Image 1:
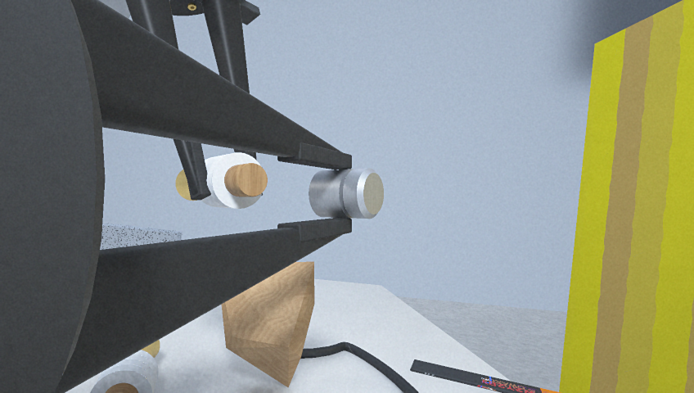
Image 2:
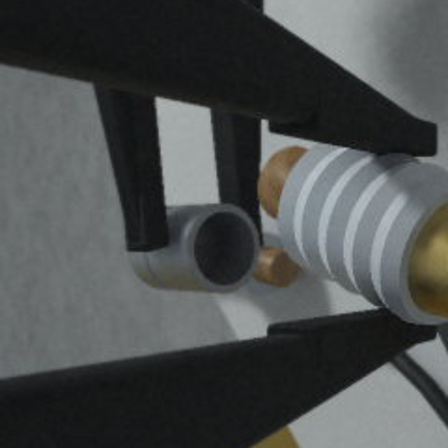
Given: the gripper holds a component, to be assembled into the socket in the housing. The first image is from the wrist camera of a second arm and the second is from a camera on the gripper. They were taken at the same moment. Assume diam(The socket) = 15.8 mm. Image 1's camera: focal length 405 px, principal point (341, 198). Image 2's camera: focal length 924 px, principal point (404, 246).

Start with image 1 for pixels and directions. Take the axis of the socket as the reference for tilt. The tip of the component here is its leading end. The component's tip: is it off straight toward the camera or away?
Toward, by 18.3°.

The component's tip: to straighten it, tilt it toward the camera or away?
Away, by 18.3°.

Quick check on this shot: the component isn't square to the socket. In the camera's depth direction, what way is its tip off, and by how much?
Toward the camera, 18.3°

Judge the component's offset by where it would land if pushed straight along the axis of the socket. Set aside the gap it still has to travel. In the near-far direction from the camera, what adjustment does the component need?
Move it farther from the camera.

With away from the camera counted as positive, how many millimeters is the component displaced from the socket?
-12.4 mm

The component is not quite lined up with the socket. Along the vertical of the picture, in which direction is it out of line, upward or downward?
Upward

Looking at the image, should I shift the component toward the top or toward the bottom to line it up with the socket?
Shift it toward the bottom of the image.
